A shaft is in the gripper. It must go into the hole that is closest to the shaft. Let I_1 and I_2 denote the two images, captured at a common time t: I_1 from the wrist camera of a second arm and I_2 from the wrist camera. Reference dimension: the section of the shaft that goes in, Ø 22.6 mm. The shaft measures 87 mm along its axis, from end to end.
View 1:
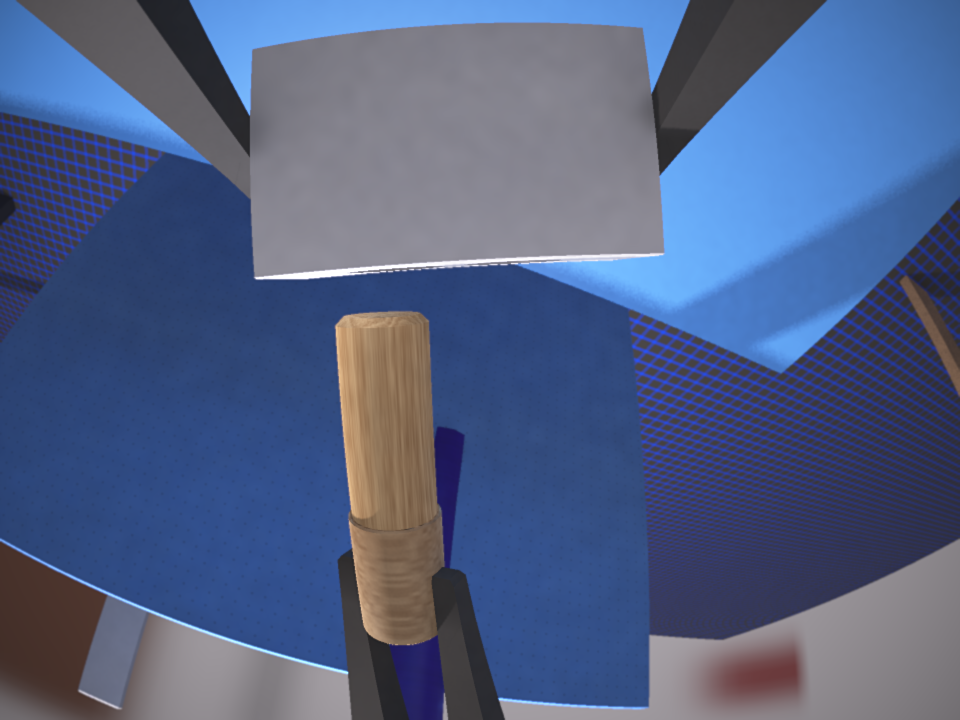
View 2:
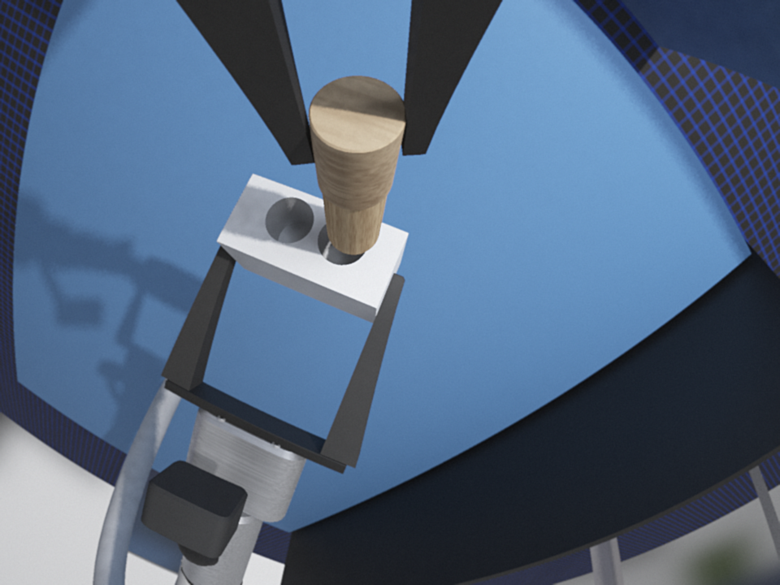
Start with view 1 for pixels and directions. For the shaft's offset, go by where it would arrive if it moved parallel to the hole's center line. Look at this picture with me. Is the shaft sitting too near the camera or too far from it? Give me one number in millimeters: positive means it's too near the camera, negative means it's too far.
-3.3 mm

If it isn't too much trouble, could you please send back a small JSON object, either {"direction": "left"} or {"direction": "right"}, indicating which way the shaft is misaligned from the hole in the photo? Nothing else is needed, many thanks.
{"direction": "left"}

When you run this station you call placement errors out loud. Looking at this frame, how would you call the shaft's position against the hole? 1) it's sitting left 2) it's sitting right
1

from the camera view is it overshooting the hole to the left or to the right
to the left

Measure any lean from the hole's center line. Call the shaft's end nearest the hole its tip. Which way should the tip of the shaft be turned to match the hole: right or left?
Left

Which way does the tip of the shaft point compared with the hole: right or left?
Right
